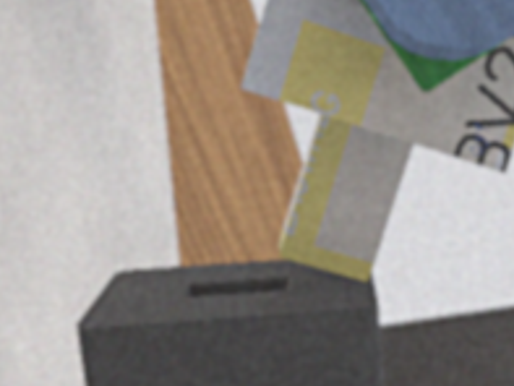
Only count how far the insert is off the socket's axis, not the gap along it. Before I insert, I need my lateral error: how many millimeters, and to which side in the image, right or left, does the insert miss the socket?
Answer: 7 mm, right
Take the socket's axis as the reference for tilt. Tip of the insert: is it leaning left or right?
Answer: Left.
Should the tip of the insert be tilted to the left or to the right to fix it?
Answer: The tip should be tilted to the right.
